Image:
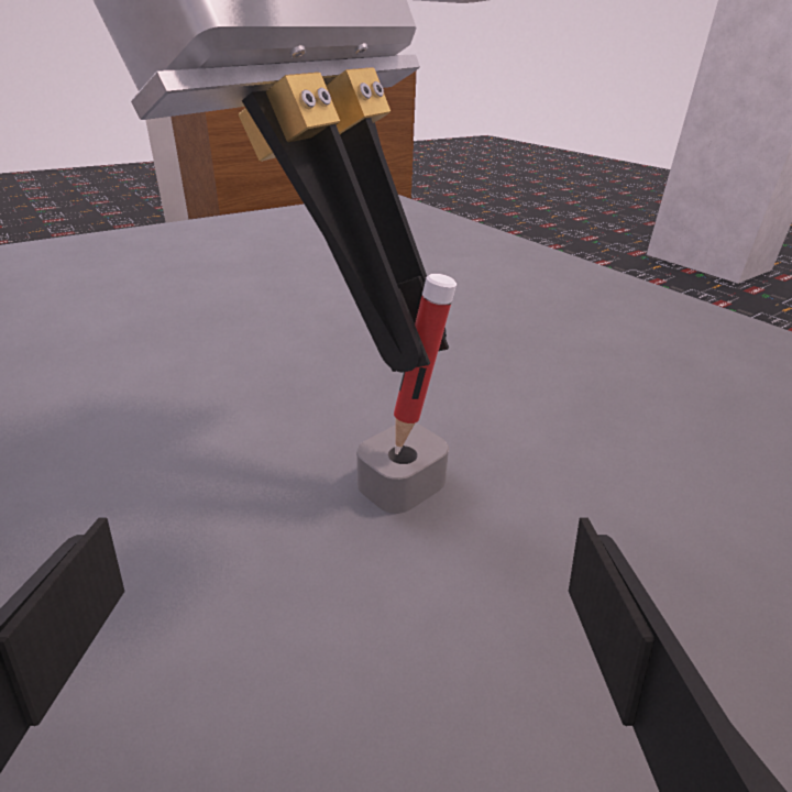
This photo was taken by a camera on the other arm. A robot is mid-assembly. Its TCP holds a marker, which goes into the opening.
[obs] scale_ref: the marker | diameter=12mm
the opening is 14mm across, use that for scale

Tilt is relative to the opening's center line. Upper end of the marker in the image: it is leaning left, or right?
right

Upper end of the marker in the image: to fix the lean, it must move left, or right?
left

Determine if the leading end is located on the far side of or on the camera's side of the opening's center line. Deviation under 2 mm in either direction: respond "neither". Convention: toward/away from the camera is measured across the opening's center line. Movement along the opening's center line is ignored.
neither
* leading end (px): (396, 453)
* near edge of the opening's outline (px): (402, 464)
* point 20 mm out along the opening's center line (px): (404, 420)
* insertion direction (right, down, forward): [-0.03, 0.84, 0.54]
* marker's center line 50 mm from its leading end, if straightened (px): (400, 360)
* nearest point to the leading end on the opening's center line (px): (402, 452)
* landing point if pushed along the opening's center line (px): (396, 456)
